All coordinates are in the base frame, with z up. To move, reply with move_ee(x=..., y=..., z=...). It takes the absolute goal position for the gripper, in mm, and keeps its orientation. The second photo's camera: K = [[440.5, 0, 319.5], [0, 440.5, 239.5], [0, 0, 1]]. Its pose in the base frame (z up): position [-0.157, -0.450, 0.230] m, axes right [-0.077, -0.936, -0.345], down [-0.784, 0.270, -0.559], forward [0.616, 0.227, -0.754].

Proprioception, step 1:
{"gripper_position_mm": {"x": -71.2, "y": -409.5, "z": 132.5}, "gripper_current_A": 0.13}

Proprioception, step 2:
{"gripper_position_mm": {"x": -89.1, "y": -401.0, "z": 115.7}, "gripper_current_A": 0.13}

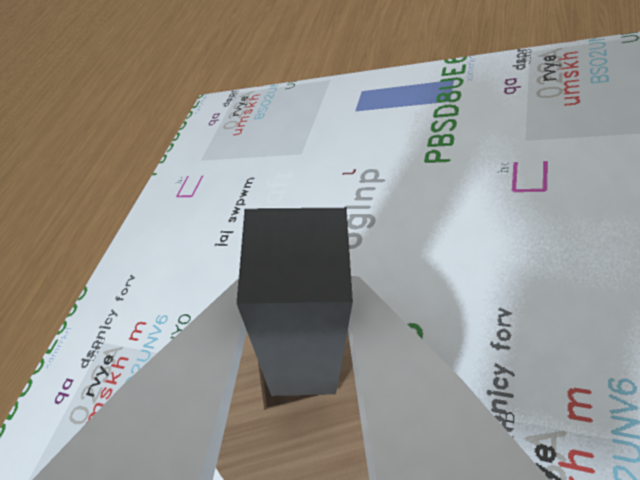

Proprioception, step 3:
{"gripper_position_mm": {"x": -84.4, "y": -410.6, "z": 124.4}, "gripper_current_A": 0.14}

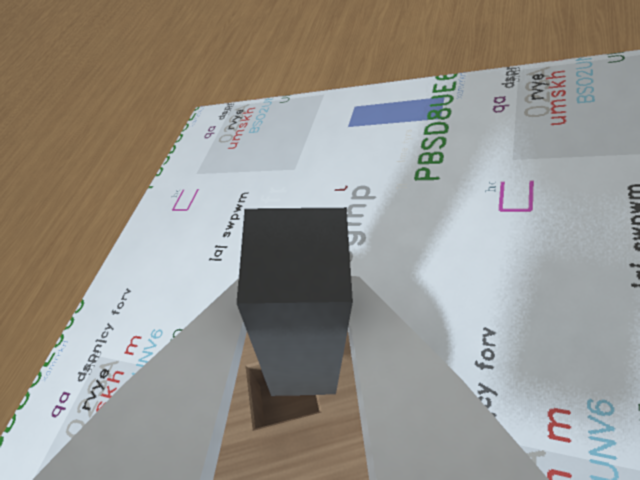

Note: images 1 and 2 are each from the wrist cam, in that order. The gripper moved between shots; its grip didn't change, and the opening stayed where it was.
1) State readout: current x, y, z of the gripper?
{"x": -84.4, "y": -410.6, "z": 124.4}
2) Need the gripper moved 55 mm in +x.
move_ee(x=-29.4, y=-410.6, z=124.4)
